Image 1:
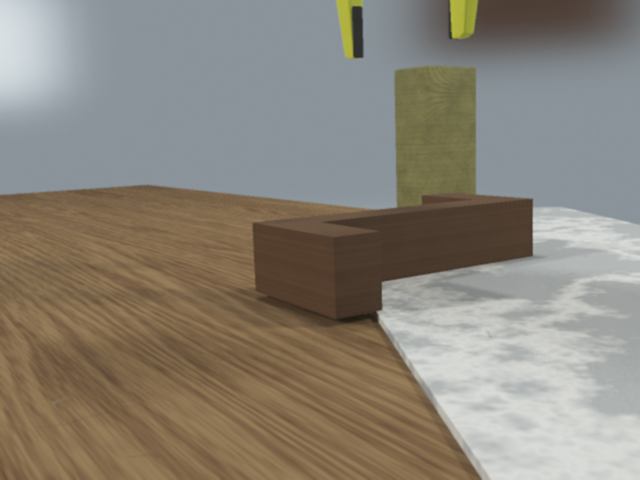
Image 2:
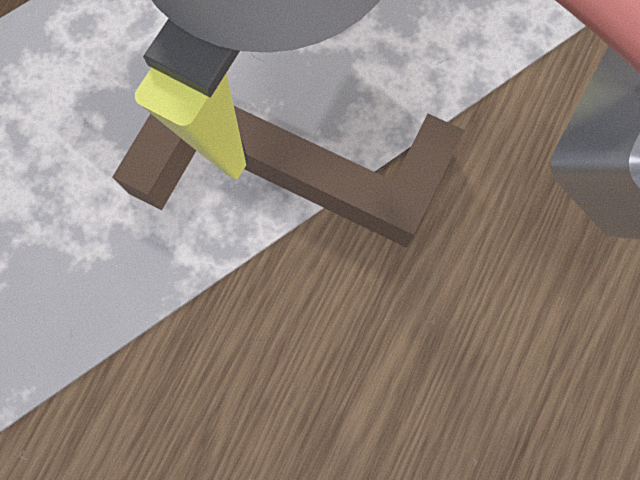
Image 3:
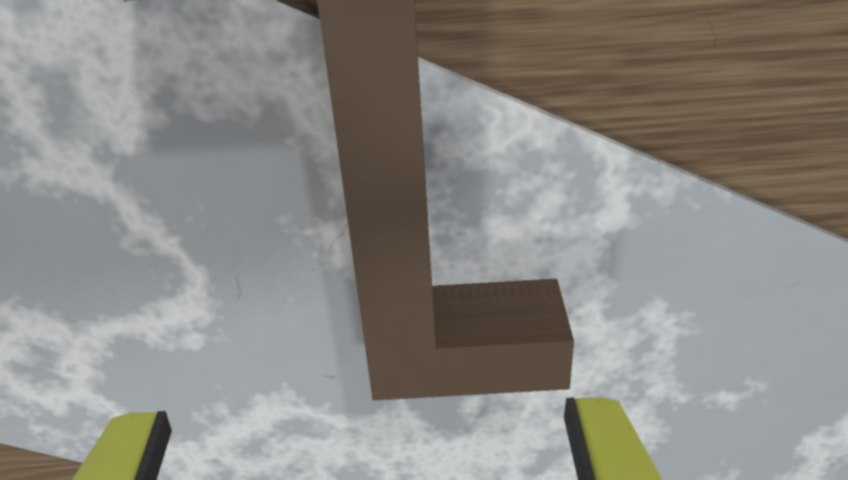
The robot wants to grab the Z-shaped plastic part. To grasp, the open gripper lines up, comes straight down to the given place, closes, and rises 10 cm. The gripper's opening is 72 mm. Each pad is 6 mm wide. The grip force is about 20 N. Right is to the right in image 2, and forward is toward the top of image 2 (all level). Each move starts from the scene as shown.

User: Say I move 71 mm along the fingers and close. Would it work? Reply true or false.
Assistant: false

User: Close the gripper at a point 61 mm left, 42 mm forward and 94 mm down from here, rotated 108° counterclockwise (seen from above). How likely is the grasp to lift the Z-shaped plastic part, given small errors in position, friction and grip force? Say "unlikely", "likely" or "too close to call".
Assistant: unlikely

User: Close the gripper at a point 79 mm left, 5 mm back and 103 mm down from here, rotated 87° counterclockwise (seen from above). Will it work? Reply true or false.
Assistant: true

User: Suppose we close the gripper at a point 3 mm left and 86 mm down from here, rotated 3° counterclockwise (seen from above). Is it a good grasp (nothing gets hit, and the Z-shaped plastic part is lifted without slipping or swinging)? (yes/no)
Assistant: yes

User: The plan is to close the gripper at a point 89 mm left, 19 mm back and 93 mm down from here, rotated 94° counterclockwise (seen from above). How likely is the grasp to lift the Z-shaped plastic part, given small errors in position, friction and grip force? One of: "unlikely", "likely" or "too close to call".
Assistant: too close to call

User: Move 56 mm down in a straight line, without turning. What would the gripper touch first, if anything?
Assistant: Nothing

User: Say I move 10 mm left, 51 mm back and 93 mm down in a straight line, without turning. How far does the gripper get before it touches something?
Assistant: About 88 mm

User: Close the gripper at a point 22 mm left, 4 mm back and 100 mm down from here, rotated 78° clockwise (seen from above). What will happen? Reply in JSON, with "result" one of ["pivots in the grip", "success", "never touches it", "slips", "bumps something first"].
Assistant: {"result": "bumps something first"}

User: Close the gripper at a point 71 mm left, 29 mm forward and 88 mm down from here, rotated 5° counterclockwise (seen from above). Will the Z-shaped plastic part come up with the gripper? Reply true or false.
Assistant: false

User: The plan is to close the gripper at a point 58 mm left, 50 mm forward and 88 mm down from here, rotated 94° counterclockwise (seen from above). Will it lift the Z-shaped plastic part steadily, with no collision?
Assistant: No

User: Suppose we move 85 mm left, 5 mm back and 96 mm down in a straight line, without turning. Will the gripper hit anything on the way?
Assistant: Yes
